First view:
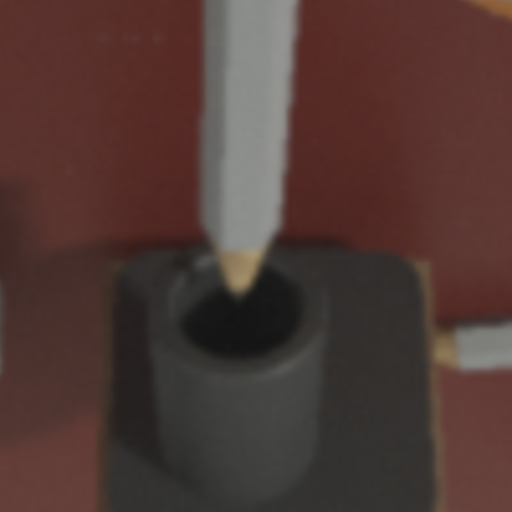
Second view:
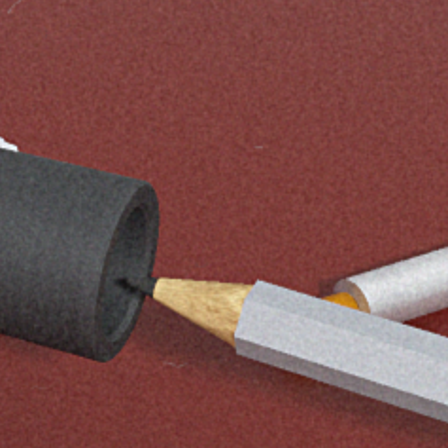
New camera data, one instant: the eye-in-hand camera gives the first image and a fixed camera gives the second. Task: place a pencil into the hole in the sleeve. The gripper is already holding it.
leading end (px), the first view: (237, 298)
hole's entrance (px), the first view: (237, 304)
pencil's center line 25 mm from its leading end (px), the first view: (242, 176)
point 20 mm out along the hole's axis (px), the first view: (236, 214)
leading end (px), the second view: (128, 279)
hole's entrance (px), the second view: (128, 272)
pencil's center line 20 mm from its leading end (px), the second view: (281, 327)
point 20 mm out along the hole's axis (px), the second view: (283, 312)
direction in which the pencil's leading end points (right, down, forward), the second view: [-0.85, -0.26, 0.47]
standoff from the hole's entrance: 0.2 mm
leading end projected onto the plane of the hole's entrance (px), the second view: (127, 279)
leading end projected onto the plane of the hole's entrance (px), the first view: (237, 298)
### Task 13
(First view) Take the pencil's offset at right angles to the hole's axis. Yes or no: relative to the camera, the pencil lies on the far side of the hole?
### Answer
Yes
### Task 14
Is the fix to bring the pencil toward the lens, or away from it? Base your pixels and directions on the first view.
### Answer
Toward the lens, 1.0 mm.
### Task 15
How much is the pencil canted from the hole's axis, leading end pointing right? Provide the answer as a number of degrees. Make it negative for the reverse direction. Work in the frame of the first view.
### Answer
-2
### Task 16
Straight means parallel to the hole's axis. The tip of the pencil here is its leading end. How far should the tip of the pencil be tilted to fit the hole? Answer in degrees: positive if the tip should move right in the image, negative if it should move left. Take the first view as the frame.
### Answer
+2°
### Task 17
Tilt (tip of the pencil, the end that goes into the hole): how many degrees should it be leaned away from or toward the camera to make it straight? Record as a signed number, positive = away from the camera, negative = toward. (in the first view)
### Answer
2°
